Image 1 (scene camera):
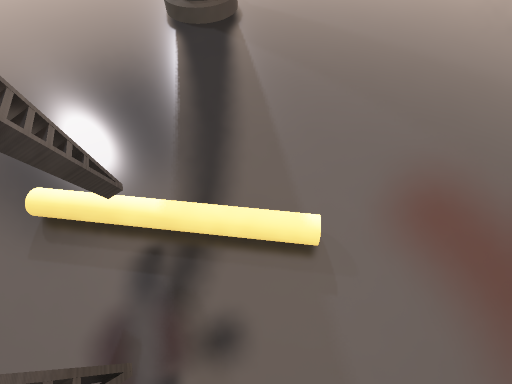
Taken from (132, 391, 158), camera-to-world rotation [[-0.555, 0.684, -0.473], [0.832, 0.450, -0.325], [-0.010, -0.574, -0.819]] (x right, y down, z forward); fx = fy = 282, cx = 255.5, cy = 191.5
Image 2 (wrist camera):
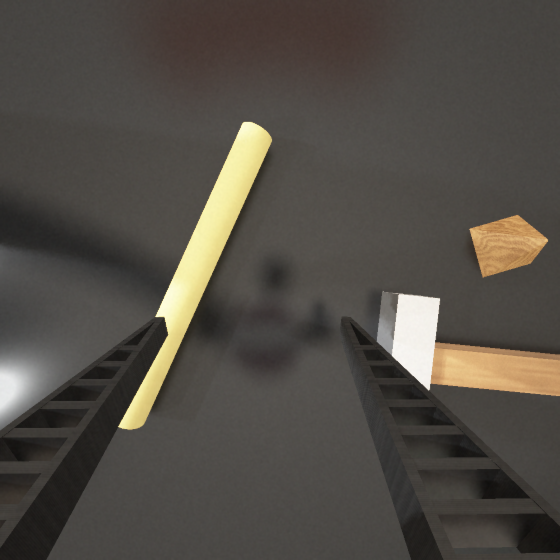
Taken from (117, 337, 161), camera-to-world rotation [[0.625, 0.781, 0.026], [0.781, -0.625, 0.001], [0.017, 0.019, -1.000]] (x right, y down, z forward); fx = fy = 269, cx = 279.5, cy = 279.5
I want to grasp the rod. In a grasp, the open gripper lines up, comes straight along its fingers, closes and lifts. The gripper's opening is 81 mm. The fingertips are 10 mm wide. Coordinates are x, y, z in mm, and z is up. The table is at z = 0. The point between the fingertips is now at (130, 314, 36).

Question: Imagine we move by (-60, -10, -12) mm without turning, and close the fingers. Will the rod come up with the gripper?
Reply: No

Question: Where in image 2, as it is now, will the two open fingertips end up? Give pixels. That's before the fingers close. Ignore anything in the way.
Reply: (85, 241) and (247, 241)

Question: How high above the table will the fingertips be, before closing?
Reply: 24 mm

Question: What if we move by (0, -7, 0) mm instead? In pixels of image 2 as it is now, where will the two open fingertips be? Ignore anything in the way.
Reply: (155, 334) and (329, 334)

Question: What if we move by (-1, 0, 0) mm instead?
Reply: (164, 323) and (338, 323)

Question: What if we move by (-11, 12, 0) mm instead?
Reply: (171, 291) and (345, 291)

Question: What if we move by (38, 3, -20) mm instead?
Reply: (229, 369) and (378, 368)
